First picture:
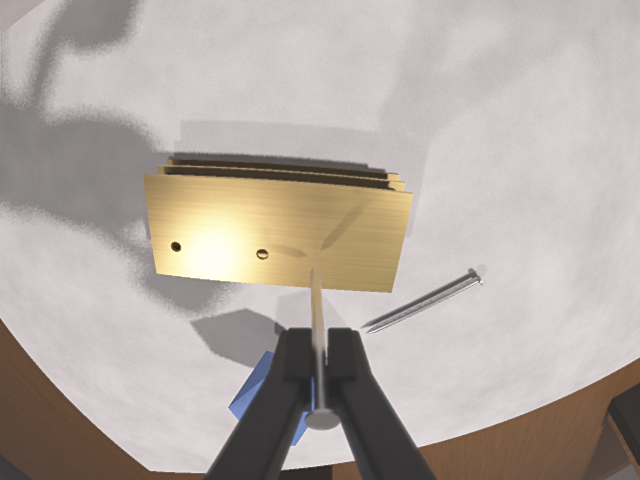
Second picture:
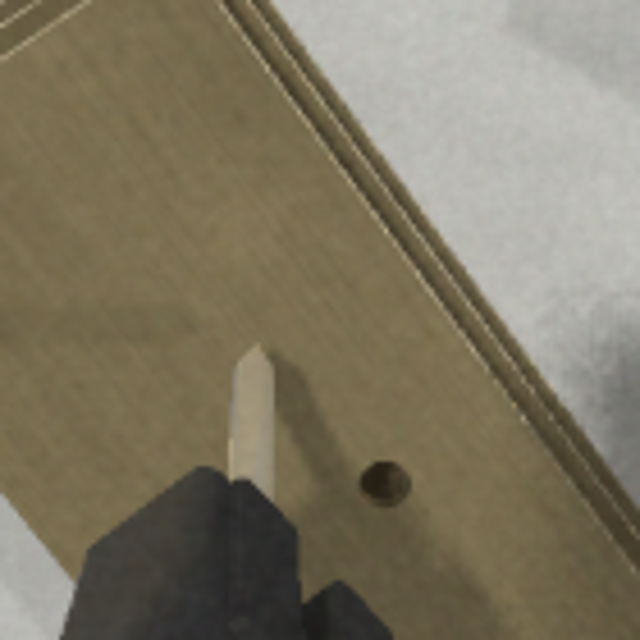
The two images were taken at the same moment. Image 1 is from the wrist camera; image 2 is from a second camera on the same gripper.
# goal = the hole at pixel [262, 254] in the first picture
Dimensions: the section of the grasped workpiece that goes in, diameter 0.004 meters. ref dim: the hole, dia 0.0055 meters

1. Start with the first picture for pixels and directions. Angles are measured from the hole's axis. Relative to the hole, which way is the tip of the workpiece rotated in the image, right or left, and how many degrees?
Left, 2 degrees
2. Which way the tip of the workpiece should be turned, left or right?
It should be turned to the right.
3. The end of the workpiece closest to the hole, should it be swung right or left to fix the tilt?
It should be swung right.
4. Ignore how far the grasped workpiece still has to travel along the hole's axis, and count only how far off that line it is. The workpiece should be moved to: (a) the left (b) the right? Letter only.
a
